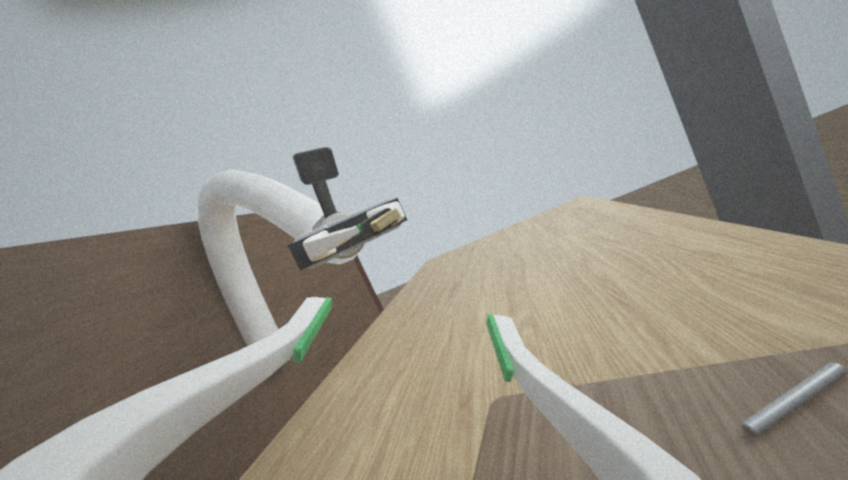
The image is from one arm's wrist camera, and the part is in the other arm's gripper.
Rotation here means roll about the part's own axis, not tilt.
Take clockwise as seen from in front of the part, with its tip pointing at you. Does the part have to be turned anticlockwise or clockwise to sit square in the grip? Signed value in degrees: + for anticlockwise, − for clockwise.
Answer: -9
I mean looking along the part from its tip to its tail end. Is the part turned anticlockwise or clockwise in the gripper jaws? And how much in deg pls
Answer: Anticlockwise, 9°
